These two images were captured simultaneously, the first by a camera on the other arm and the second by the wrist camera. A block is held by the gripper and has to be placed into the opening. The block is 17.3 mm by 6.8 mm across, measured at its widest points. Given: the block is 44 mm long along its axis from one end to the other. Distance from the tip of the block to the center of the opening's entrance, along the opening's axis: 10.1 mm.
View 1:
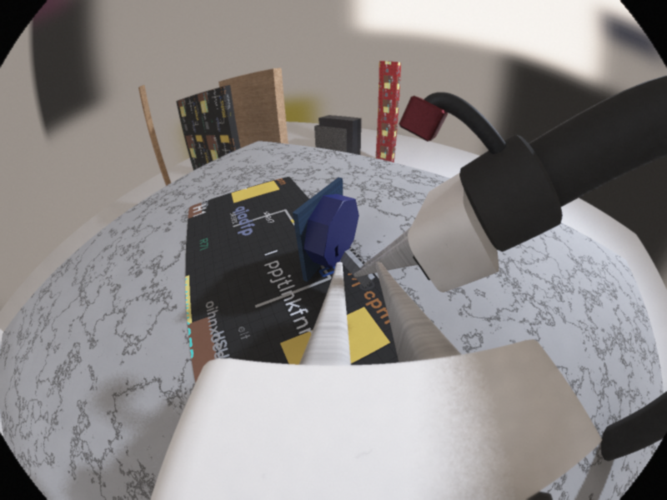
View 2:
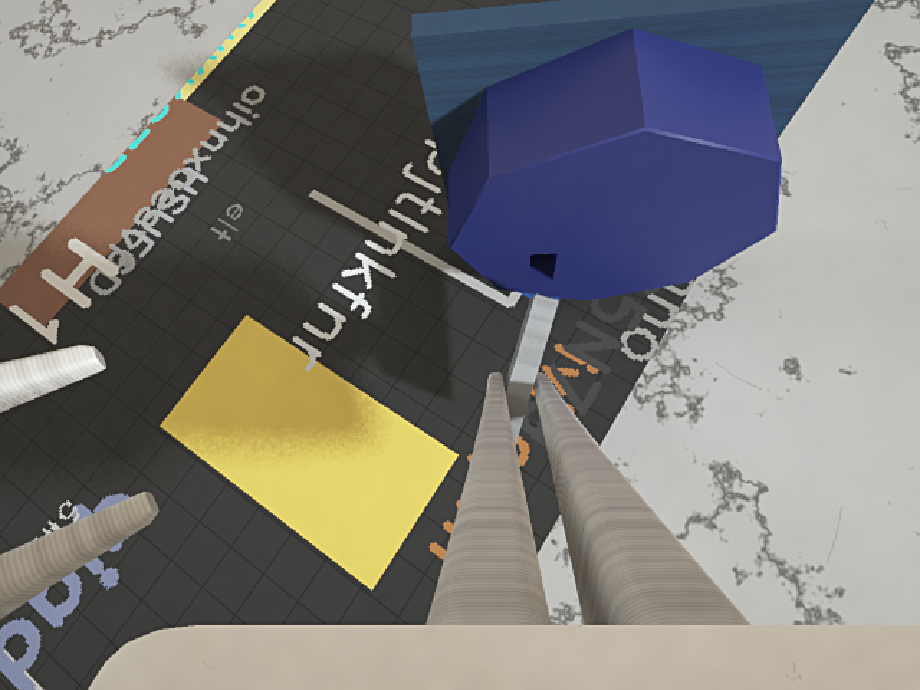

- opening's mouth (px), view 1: [336, 252]
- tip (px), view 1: [344, 254]
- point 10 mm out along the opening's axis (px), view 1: [344, 254]
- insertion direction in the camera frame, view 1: [-0.87, -0.32, 0.38]
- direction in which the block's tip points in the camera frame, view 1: [-0.63, -0.69, 0.34]
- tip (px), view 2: [544, 298]
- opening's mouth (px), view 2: [542, 268]
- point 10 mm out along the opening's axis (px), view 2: [544, 298]
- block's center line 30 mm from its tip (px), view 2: [515, 394]
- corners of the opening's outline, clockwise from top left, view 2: [530, 254], [557, 253], [553, 280], [529, 281]
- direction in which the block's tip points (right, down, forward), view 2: [0.28, -0.96, -0.04]
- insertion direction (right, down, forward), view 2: [0.00, -0.95, 0.30]
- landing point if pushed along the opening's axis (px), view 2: [542, 268]
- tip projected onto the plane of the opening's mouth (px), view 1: [336, 252]
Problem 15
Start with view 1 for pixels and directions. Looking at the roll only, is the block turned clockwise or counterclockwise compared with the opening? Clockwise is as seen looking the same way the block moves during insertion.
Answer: clockwise
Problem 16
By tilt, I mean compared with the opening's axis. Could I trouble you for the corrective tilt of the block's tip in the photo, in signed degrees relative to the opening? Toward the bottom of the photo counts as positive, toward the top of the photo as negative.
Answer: +26°
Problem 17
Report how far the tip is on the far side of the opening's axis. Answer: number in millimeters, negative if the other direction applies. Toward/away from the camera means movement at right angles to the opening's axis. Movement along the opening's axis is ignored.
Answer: 0.0
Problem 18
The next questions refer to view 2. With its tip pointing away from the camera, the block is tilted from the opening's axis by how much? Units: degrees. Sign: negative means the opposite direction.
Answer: -17
